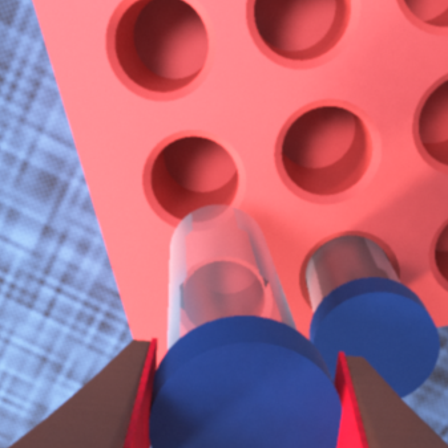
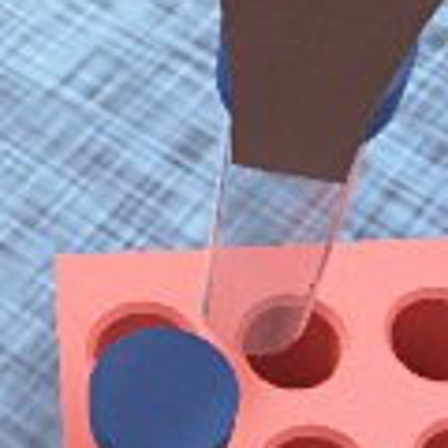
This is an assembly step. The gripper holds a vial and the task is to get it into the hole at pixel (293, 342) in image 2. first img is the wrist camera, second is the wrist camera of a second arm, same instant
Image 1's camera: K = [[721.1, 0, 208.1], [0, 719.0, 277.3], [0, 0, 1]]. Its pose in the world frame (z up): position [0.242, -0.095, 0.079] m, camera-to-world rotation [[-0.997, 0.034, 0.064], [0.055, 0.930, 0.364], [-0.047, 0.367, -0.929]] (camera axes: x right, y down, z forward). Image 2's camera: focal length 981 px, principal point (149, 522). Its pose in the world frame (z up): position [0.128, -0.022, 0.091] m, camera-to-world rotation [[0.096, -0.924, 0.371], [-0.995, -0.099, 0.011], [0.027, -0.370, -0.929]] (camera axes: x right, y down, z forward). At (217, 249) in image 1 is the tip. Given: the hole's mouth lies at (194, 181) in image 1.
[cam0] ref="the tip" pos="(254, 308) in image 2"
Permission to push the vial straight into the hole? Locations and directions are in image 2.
No. Tilt the vial's rear end 5° further from the camera, pivoting on its tip. Move the vial 10 mm to the right and 8 mm further from the camera. Then slide it straight in.
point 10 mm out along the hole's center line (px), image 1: (191, 191)
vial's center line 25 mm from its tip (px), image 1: (224, 288)
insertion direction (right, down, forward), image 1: [0.05, -0.37, 0.93]
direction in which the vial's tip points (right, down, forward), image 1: [-0.04, -0.37, 0.93]
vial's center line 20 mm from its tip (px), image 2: (266, 258)
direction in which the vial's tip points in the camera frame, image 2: [-0.01, 0.29, 0.96]
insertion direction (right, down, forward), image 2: [-0.03, 0.37, 0.93]
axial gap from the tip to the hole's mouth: 22 mm
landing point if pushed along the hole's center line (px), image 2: (243, 361)
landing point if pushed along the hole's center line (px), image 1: (220, 223)
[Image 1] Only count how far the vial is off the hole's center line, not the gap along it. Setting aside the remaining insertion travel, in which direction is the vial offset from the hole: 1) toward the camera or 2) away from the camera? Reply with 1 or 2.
2
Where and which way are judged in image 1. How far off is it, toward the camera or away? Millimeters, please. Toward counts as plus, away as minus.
-10 mm
